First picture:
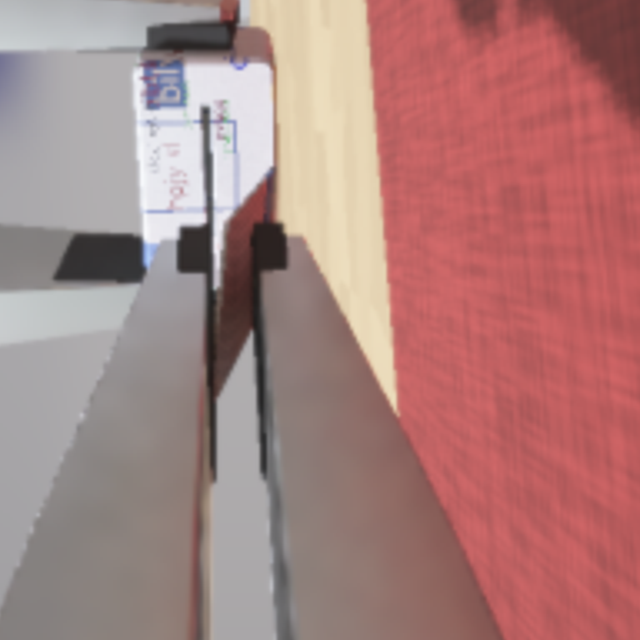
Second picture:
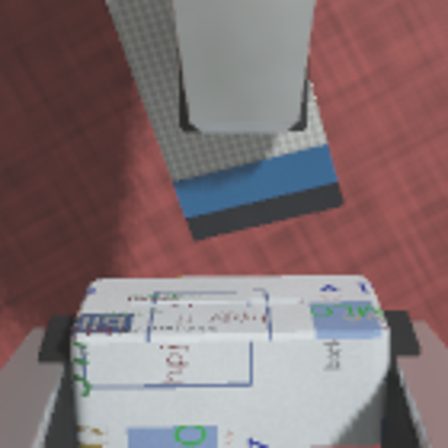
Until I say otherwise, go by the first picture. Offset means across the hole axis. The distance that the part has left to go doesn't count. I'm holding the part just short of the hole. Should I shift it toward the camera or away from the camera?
I should shift it toward the camera.

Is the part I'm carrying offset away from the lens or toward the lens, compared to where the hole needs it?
It's offset away from the lens.

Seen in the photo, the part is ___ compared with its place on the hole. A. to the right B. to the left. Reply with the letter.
A

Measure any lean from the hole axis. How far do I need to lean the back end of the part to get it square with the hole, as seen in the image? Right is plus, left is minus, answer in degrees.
10.5°

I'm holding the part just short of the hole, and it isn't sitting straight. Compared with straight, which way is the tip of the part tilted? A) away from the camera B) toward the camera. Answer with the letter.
A

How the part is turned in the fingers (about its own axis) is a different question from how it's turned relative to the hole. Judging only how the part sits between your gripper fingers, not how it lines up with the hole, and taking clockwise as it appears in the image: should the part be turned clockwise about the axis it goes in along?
No

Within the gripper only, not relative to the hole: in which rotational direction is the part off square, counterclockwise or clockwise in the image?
Clockwise

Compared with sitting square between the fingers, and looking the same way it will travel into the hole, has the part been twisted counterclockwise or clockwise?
clockwise

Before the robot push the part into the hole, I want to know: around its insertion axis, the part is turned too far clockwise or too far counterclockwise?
Too far clockwise

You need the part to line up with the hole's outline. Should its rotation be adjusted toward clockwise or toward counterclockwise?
It should be adjusted toward counterclockwise.

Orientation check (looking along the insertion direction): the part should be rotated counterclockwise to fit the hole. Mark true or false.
True
